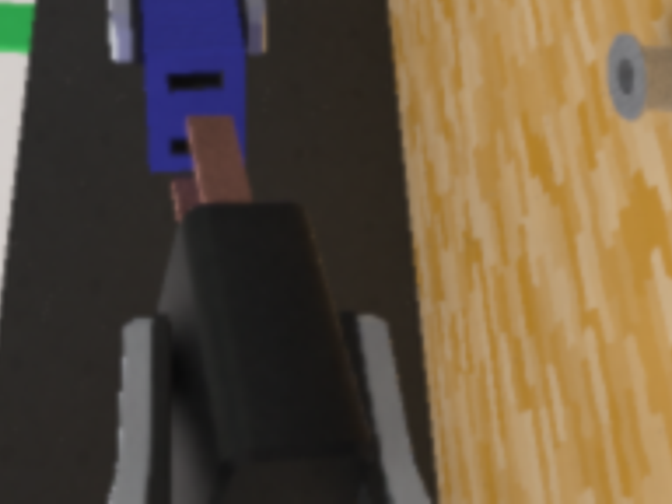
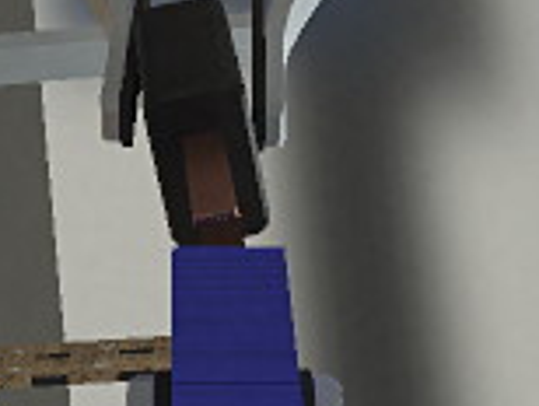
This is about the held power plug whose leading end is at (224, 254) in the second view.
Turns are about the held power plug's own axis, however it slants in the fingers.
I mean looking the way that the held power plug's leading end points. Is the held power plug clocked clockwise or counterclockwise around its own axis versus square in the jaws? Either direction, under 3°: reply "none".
clockwise
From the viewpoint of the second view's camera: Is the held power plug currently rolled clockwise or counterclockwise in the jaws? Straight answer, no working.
counterclockwise
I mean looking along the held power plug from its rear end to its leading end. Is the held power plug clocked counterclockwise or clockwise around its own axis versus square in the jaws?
clockwise
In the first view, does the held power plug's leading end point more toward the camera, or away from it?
away
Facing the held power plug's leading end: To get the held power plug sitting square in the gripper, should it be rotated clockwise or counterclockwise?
clockwise
